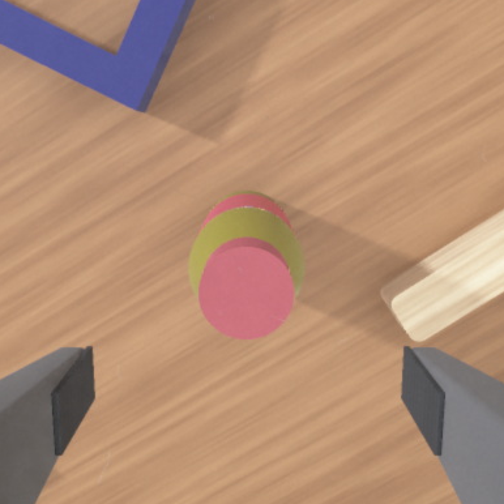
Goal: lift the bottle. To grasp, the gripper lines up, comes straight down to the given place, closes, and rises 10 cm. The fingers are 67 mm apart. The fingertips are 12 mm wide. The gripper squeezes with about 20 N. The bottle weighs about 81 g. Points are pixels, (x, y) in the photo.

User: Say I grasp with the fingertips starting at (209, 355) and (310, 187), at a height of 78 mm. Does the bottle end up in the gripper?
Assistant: Yes
